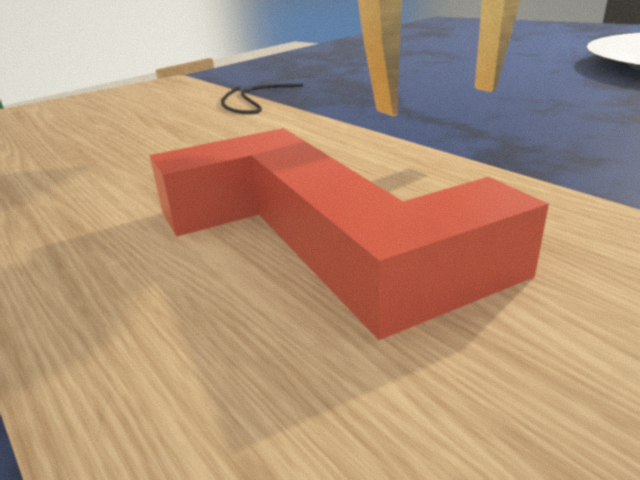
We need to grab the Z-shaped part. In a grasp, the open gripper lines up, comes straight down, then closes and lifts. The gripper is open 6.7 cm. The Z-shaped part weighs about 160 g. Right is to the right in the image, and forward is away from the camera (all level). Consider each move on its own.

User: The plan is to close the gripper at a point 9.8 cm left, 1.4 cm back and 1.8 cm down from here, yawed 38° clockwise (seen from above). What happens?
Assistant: A finger catches its edge, and pushes it aside.

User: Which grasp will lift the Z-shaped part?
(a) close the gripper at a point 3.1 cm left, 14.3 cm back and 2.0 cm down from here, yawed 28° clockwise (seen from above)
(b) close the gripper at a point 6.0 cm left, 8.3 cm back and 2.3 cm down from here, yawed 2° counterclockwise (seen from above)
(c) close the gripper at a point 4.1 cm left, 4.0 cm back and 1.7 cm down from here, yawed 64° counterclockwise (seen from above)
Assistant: (b)

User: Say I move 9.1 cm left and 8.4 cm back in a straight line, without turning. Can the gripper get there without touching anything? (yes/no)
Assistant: yes

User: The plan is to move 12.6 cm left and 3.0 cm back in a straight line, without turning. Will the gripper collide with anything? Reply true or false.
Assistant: false

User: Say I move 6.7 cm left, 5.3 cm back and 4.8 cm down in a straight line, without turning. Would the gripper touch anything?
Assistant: Yes.

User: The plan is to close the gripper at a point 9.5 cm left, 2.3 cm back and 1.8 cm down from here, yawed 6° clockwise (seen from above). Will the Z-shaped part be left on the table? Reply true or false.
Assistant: true

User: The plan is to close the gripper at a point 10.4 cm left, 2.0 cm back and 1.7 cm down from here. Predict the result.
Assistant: A finger hits the Z-shaped part on the way in.

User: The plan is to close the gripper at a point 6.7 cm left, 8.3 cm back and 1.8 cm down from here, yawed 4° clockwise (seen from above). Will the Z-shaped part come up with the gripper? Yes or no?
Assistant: Yes

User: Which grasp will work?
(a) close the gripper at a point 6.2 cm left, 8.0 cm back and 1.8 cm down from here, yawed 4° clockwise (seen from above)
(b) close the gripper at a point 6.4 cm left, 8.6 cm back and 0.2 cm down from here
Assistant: (a)

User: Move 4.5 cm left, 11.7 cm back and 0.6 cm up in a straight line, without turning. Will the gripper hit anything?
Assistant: No.
